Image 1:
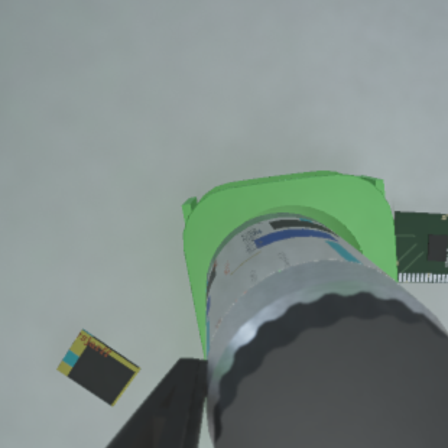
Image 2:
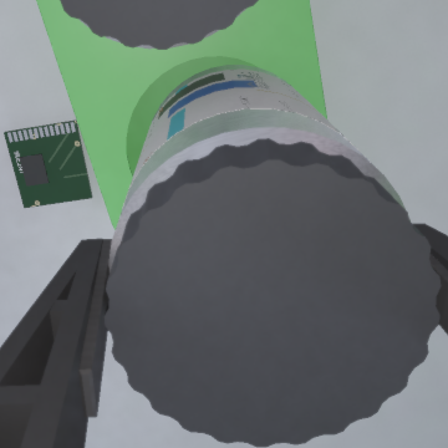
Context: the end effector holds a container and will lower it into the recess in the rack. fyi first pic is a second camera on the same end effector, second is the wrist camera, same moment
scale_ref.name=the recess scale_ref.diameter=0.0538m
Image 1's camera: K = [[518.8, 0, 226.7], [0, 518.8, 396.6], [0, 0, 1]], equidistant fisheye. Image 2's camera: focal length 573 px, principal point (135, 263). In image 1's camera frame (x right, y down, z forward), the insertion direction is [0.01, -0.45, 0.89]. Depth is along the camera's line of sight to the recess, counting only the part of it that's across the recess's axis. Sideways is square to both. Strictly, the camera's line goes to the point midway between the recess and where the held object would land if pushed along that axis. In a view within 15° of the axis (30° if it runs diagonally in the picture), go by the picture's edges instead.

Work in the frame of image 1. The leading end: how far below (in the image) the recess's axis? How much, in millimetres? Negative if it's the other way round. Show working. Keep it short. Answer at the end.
Leading end at (280, 285), recess at (292, 280)
Gap along the axis ≈ 7.9 mm
Pushed straight in, it lands at (279, 279)
Its miss has a component of 0.6 px up in the image
Scale that way ≈ 2.74 px/mm
Offset = 0.6 / 2.74 = 0.2 mm
Final answer: -0.2
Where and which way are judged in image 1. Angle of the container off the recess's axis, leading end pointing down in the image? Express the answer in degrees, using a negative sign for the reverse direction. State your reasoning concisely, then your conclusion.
Leading end at (280, 285)
50 mm back along its center line: (307, 340)
If it were straight, that would be at (297, 336)
The difference has a component of 4.5 px down in the image
At about 3.79 px/mm, that's 4.5 / 3.79 = 1.2 mm
Its tail end leans asin(1.2 / 50) = 1° that way, so its leading end points up in the image
Final answer: -1
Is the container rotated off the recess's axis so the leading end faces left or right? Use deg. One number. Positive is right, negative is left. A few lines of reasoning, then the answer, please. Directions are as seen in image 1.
Leading end at (280, 285)
50 mm back along its center line: (307, 340)
If it were straight, that would be at (297, 336)
The difference has a component of 10.3 px right
At about 3.99 px/mm, that's 10.3 / 3.99 = 2.6 mm
Its tail end leans asin(2.6 / 50) = 3° that way, so its leading end points left
Final answer: -3
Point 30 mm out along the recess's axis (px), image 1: (303, 305)
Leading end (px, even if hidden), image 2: (229, 151)
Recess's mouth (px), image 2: (211, 146)
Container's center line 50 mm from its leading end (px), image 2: (242, 207)
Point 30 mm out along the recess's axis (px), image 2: (220, 175)
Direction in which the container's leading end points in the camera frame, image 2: [0.09, -0.43, 0.90]
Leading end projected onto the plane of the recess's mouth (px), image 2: (227, 145)
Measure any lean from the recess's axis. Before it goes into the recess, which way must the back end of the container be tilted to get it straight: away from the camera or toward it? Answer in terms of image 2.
The back end must be tilted 2° away from the camera.
